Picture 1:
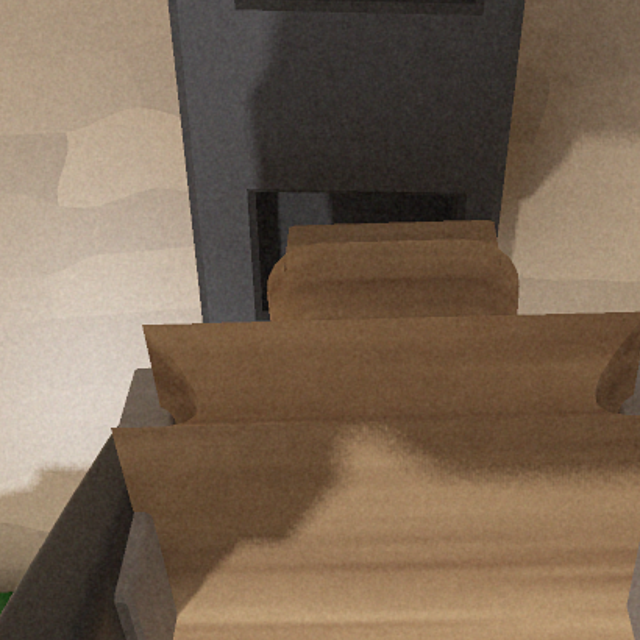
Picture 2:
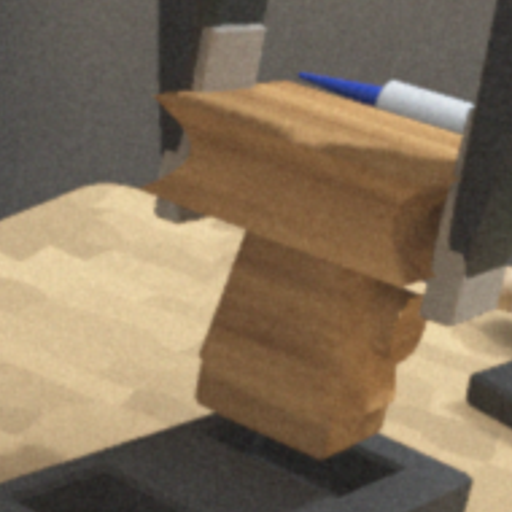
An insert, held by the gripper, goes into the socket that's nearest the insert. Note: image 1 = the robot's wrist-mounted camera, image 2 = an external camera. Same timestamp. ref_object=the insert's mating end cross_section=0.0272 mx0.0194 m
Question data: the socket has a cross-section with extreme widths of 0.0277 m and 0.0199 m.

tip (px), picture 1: (392, 280)
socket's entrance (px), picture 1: (356, 259)
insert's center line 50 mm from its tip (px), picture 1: (399, 554)
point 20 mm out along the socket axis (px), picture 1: (354, 345)
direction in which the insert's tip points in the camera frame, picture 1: [0.00, -0.64, 0.77]
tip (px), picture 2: (287, 419)
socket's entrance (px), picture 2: (303, 449)
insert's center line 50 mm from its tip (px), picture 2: (345, 138)
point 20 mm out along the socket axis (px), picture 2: (326, 342)
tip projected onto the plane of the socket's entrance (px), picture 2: (283, 436)
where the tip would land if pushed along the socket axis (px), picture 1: (392, 266)
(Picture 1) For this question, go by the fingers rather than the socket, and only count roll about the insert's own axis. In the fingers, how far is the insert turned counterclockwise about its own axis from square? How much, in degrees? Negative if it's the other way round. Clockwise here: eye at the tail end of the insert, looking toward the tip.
0
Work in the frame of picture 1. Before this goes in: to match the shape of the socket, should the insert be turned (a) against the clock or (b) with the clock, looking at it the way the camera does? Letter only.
b
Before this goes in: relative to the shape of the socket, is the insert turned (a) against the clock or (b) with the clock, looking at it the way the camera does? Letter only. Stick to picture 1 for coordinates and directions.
a
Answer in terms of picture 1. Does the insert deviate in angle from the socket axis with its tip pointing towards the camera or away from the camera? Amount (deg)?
0 degrees
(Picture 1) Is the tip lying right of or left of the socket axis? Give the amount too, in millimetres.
right, 5.1 mm
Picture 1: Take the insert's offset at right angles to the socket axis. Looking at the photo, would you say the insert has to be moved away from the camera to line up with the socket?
No
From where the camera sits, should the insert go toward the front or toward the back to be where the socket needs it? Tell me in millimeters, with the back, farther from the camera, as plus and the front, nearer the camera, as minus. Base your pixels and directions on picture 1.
-1.2 mm
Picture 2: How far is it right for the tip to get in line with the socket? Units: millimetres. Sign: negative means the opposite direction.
+3.8
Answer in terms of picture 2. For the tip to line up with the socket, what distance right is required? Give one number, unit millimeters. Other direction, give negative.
+3.8
